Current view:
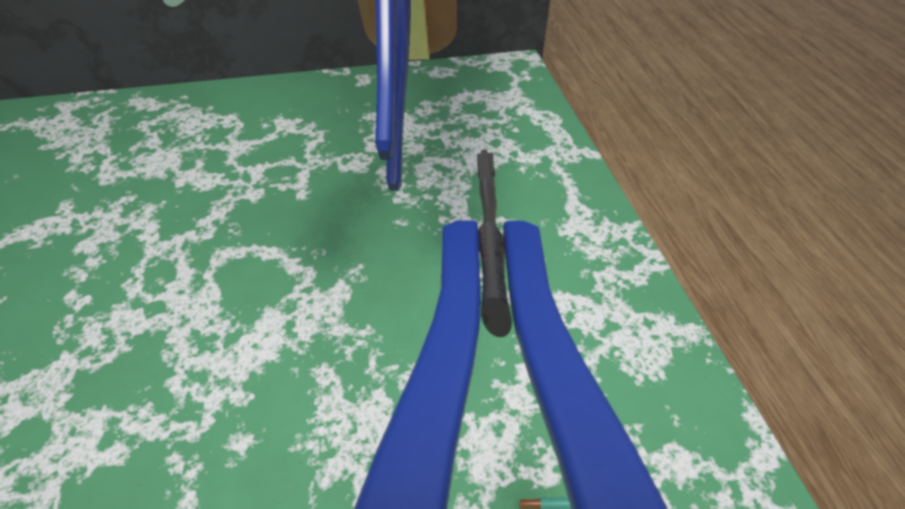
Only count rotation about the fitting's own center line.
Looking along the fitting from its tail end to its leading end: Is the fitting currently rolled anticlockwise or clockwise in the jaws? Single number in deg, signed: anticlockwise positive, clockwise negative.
+14

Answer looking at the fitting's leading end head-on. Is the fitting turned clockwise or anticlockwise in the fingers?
Clockwise

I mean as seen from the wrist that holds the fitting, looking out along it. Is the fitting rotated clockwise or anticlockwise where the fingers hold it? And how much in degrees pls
Anticlockwise, 14 degrees
